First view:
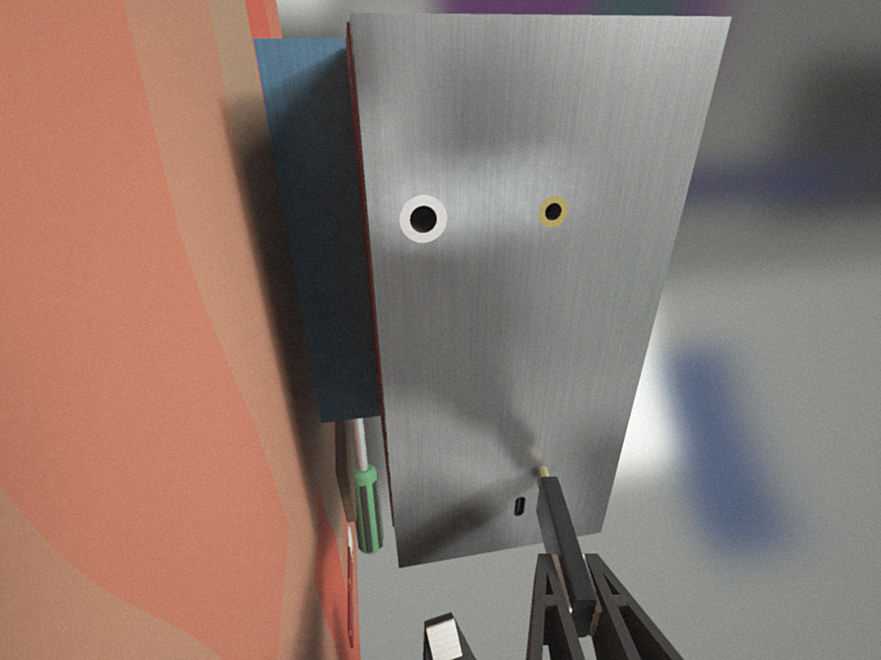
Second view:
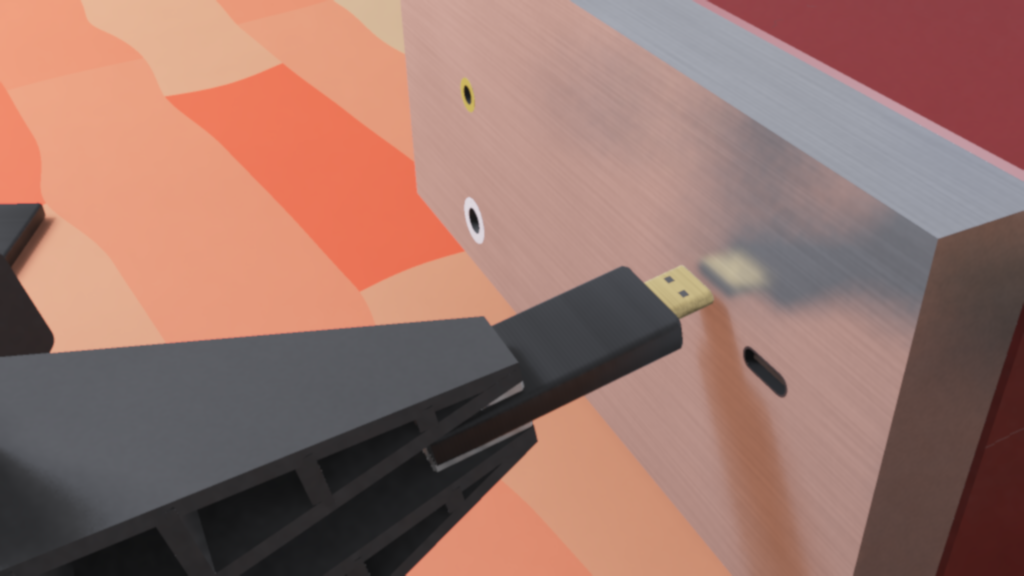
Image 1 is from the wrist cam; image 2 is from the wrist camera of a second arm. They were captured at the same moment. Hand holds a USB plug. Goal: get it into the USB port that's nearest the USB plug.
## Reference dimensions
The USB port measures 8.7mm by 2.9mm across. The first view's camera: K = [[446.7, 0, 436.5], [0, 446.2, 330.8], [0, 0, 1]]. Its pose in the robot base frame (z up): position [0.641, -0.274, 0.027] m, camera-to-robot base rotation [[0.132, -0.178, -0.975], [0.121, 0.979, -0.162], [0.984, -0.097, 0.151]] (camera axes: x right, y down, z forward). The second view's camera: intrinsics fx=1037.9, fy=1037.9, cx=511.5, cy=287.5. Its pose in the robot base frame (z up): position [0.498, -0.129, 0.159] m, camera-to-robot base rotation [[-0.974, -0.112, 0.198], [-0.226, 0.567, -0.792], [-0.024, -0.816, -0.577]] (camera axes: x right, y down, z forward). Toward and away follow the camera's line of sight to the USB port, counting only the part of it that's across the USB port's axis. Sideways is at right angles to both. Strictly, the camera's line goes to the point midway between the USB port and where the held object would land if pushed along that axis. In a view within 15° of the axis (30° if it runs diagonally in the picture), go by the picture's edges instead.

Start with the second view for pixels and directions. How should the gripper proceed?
Tilt the USB plug's back end 7° toward the top of the picture and 8° to the near side, pivoting on its tip. Shift the USB plug 13.9 mm toward the bottom of the picture and 6.4 mm to the near side. Then slide it straight in.
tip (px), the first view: (541, 475)
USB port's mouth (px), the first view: (519, 506)
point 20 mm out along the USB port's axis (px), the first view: (543, 562)
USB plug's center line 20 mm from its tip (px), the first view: (556, 531)
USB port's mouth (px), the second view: (764, 371)
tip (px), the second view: (697, 283)
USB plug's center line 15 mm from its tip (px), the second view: (602, 328)
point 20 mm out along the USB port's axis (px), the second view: (632, 418)
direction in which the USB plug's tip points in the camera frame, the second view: [0.89, -0.40, 0.22]
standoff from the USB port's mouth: 1.3 mm
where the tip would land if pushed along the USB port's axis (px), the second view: (705, 281)
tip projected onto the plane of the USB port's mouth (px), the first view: (540, 472)
